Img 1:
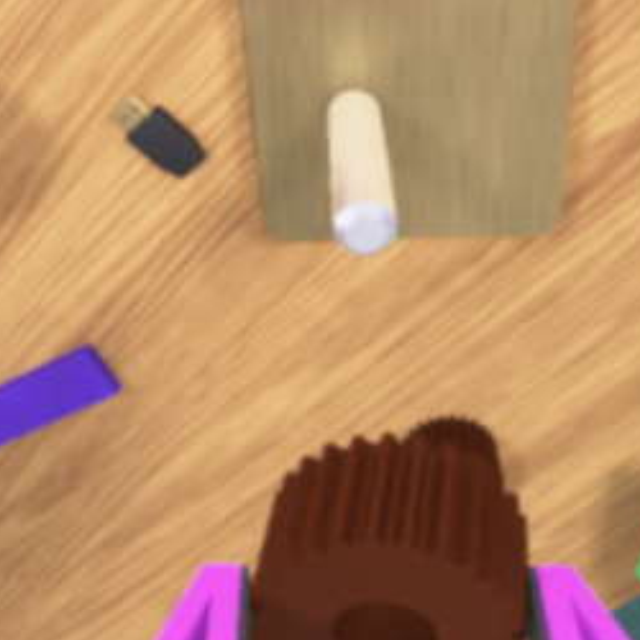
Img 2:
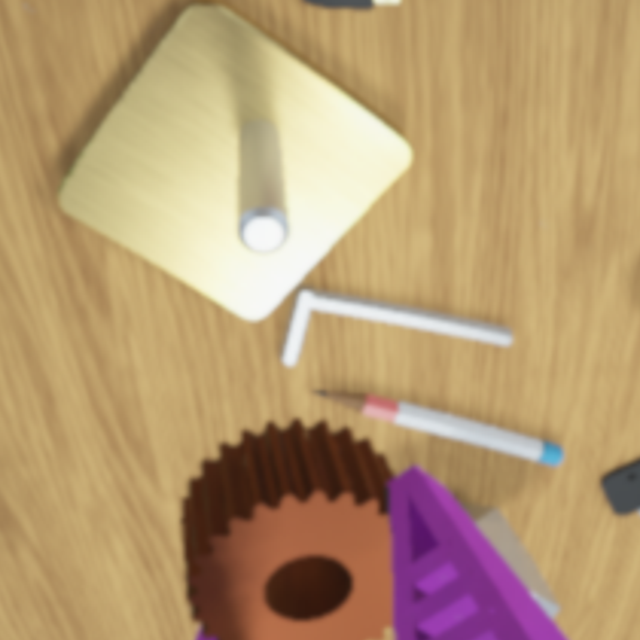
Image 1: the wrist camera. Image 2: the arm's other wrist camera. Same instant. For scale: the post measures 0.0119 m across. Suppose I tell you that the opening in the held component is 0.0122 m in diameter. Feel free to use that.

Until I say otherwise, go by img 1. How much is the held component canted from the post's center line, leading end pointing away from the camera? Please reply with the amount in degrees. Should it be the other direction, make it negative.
1

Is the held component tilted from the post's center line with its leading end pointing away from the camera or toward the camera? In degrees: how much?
1 degree away

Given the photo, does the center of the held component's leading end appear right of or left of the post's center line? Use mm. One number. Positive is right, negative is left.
1.0

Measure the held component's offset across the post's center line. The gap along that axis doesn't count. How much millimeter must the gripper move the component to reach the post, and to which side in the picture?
1.0 mm to the left

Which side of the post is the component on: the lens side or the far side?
the lens side

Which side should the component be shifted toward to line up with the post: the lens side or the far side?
the far side
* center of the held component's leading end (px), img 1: (399, 531)
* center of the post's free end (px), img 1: (366, 234)
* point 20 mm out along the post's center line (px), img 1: (371, 290)
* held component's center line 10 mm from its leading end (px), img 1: (390, 591)
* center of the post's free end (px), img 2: (263, 234)
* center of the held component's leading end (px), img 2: (290, 510)
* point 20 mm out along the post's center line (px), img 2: (265, 280)
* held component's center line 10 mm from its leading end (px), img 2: (300, 555)
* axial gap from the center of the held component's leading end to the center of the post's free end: 81.0 mm
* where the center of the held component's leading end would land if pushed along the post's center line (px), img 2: (275, 246)
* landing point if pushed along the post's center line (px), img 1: (369, 217)

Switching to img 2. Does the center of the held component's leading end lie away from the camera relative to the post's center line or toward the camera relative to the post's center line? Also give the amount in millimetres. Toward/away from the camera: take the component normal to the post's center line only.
3.0 mm away
